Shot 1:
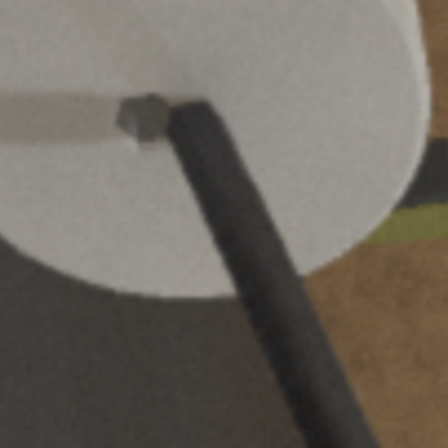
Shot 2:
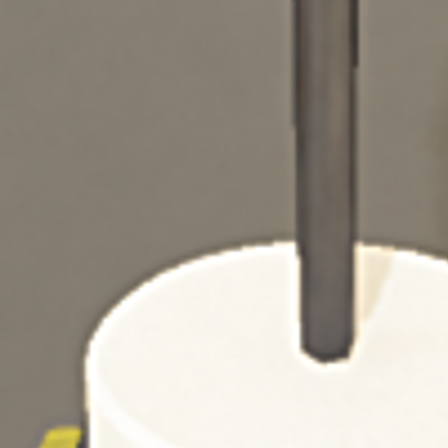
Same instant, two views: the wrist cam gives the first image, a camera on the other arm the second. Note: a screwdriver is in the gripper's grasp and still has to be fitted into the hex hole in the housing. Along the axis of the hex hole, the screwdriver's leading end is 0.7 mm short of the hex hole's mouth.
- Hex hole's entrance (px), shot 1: (146, 123)
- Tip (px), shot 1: (193, 122)
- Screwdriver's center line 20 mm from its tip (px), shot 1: (268, 285)
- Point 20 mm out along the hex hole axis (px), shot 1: (160, 301)
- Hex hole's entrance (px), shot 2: (329, 332)
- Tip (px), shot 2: (327, 347)
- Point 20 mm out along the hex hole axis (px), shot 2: (330, 126)
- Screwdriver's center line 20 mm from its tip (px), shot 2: (326, 165)
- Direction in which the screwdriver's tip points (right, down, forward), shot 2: [0.04, 0.89, 0.45]
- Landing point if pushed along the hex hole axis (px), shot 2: (327, 354)
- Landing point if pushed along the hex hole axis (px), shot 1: (192, 116)
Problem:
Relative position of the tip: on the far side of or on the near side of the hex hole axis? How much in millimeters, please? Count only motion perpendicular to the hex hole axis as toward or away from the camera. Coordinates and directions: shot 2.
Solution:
Near side, 3.9 mm
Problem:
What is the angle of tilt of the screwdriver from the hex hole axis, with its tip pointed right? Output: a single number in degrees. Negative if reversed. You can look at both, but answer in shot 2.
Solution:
0
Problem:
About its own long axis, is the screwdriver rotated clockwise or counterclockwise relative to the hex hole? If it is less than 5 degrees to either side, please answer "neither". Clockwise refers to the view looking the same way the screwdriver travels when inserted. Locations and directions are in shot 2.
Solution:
Clockwise
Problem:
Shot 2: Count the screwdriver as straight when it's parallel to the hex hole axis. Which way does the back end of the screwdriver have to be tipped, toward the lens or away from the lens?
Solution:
Away from the lens
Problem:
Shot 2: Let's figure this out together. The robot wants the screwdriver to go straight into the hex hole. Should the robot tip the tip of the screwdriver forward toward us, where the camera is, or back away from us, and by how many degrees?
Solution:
Forward toward us, 14 degrees.
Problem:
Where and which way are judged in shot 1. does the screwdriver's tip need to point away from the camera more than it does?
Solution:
no
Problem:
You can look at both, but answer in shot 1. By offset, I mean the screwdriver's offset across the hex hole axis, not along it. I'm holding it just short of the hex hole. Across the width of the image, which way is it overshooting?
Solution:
To the right.
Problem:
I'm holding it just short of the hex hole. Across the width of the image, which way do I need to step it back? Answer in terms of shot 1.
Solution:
To the left.
